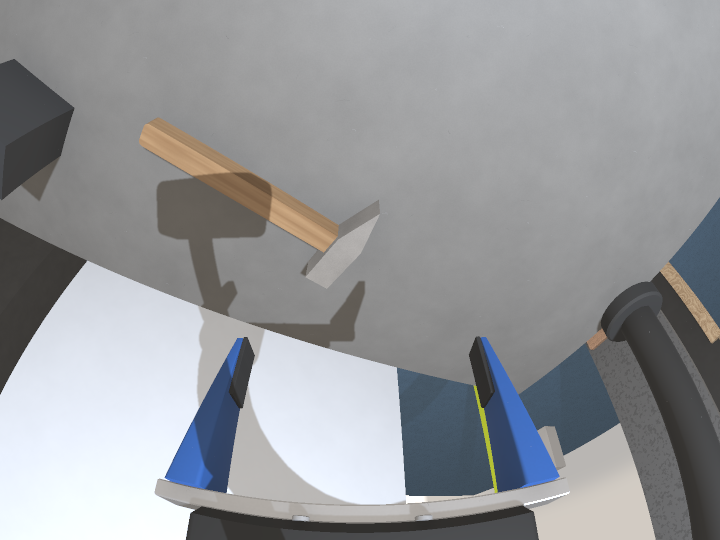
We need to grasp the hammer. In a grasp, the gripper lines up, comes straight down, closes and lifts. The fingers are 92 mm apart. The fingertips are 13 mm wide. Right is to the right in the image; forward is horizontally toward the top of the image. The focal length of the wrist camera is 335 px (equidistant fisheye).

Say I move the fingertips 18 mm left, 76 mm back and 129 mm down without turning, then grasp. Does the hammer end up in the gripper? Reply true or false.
false

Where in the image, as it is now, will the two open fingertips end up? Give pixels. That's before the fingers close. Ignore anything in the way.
(286, 278) and (394, 278)

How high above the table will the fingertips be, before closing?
7 mm
